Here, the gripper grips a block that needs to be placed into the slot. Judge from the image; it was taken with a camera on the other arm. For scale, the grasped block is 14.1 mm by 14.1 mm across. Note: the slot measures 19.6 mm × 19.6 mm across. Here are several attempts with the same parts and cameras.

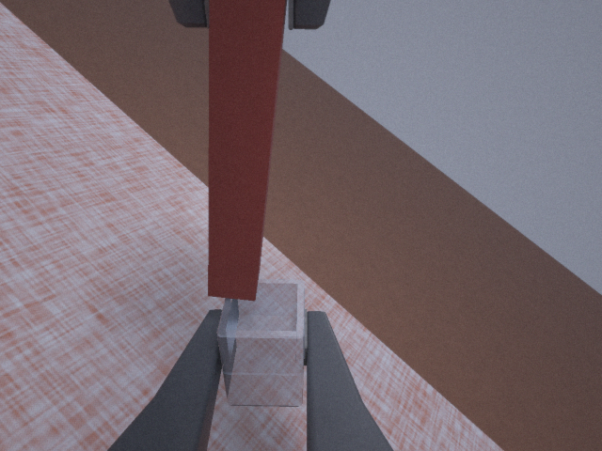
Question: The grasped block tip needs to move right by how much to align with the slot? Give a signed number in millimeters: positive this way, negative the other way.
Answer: 8.2

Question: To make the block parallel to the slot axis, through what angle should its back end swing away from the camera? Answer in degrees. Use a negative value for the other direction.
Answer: 3

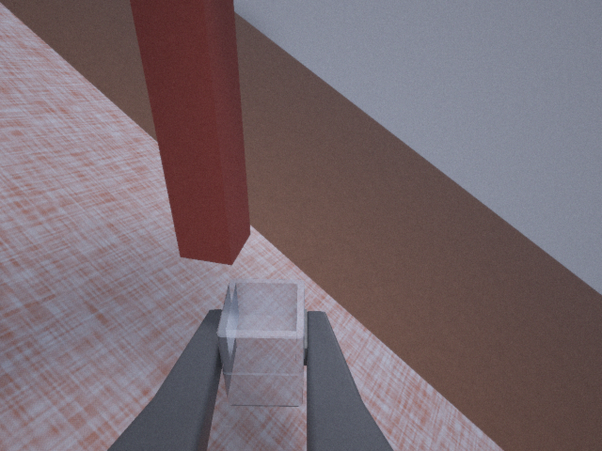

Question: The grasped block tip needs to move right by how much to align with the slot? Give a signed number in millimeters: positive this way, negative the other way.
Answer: 11.6

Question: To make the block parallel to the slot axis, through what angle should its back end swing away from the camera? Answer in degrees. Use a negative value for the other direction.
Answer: 0
